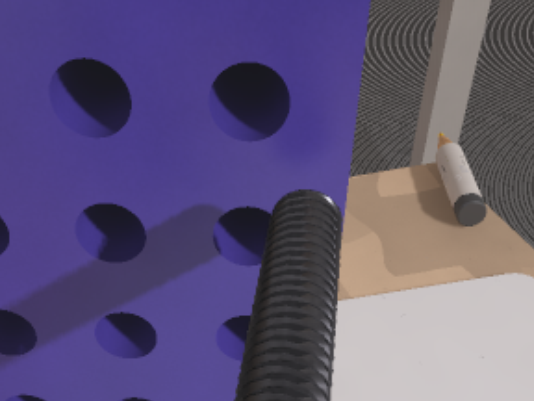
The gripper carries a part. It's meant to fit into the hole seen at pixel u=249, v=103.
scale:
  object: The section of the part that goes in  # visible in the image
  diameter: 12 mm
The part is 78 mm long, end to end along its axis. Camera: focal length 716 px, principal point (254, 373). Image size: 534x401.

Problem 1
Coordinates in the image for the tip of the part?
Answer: (306, 219)
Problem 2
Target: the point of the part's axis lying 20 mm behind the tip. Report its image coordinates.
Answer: (296, 296)
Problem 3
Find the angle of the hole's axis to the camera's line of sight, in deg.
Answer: 24
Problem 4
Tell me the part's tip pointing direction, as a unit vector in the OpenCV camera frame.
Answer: [0.12, -0.70, 0.70]
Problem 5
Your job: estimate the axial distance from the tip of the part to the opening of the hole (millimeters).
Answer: 13.9
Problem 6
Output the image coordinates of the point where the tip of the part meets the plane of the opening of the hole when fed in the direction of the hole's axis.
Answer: (303, 175)
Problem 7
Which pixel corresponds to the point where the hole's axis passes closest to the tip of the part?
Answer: (247, 144)
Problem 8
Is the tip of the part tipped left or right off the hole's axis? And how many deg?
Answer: 6° right
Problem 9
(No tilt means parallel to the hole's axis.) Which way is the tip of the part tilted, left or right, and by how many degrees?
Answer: Right, 6 degrees
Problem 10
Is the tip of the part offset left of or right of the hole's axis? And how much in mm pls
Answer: 9.2 mm right
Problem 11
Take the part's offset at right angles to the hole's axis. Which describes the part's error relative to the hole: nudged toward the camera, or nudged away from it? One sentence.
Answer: It's nudged away from the camera.
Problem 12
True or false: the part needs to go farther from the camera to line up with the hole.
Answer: False
